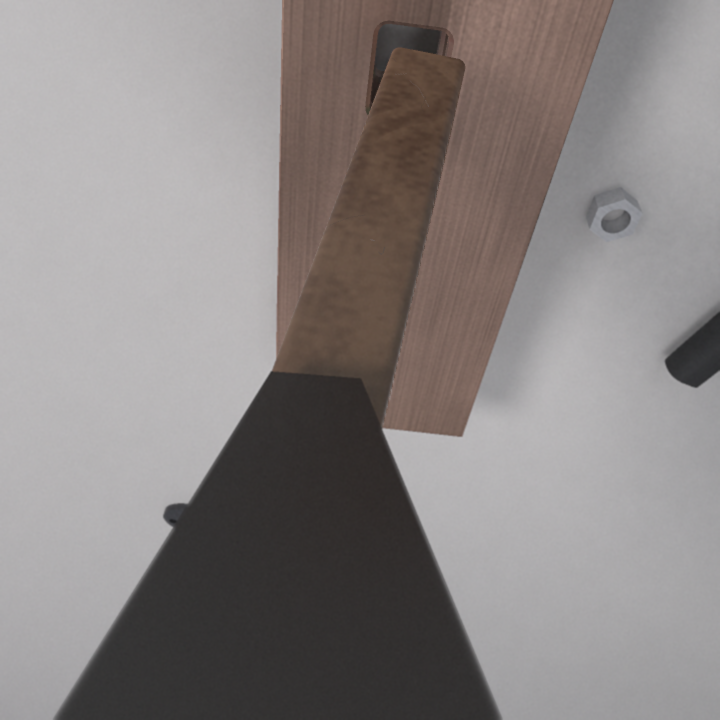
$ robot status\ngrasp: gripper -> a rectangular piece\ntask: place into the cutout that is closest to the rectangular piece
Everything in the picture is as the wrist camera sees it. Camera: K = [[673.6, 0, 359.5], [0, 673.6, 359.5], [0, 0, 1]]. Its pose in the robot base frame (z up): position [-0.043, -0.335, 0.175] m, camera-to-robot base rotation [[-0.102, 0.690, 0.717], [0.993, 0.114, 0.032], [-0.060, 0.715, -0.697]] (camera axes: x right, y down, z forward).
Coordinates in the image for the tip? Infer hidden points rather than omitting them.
(422, 98)

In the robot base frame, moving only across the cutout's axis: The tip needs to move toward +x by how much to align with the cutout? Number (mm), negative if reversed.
+3.4

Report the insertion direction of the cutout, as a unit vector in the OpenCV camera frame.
[0.06, -0.72, 0.70]

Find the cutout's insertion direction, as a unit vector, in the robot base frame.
[0.00, 0.00, -1.00]

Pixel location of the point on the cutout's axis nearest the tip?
(406, 114)

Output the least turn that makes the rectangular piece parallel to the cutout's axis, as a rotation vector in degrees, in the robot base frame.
[-8, -6, 0]

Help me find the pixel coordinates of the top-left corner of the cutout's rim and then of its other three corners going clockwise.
(379, 24), (451, 33), (433, 124), (368, 115)

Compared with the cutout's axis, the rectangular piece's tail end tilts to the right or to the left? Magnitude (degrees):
left, 9°

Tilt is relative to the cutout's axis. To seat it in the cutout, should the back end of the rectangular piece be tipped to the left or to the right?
right

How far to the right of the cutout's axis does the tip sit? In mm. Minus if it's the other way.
+2.8

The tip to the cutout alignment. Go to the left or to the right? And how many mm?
left, 2.8 mm

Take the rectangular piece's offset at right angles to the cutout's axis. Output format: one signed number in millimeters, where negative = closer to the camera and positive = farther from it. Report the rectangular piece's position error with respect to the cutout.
-3.0

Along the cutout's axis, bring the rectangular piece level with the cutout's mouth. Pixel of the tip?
(421, 61)

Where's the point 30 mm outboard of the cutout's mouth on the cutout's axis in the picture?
(406, 148)

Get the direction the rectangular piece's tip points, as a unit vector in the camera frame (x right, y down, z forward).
[0.21, -0.76, 0.61]

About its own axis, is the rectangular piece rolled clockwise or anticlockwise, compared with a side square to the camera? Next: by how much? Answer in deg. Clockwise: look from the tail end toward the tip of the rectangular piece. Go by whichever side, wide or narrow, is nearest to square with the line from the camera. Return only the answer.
anticlockwise, 6°

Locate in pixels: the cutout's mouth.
(407, 76)

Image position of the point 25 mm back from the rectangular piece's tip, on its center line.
(398, 178)

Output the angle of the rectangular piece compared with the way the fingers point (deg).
13°

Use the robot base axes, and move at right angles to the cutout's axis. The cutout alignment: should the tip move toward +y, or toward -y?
-y

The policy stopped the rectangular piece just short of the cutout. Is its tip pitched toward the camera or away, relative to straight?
Its tip is pitched toward the camera.

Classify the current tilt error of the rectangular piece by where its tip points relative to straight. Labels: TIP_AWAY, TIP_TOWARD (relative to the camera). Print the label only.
TIP_TOWARD
